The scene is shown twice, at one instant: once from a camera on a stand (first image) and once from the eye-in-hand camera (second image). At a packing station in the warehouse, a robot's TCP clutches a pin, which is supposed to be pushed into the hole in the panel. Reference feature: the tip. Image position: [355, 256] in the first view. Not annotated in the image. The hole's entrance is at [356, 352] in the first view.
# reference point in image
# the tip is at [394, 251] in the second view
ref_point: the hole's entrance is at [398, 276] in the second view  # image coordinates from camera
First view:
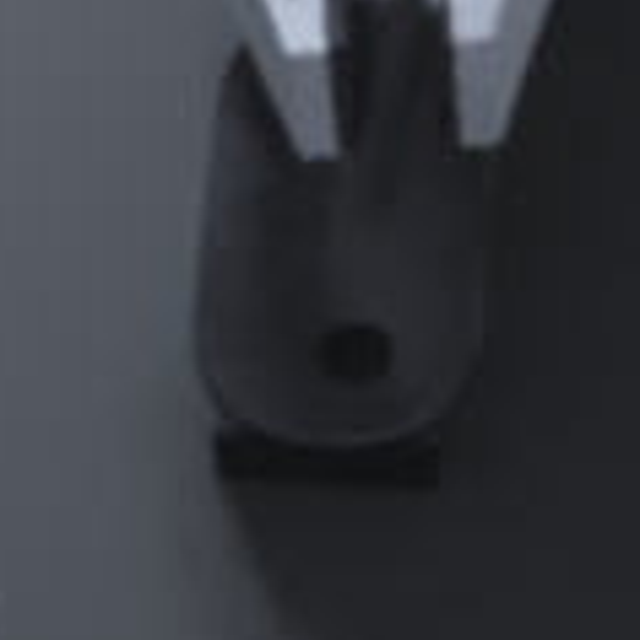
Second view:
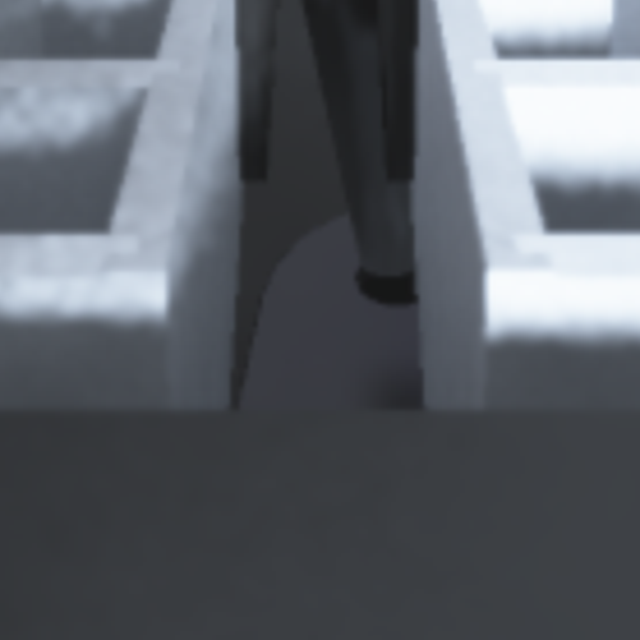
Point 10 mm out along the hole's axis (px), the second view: [393, 192]
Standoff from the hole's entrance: 8.6 mm
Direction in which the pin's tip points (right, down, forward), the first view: [-0.12, 0.51, 0.85]
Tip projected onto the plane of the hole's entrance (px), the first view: [355, 302]
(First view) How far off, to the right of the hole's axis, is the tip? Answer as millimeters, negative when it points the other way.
0.0
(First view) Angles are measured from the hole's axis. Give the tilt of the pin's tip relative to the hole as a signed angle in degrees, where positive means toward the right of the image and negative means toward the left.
-7°
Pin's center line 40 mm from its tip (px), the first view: [400, 24]
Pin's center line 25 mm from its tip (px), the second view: [345, 23]
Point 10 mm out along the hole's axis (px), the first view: [355, 300]
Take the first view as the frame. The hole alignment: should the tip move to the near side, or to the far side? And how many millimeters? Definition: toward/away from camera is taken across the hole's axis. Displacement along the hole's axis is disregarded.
Near side, 7.1 mm
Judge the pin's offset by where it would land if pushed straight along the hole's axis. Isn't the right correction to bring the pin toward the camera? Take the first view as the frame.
Yes
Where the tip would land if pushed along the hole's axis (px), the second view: [399, 326]
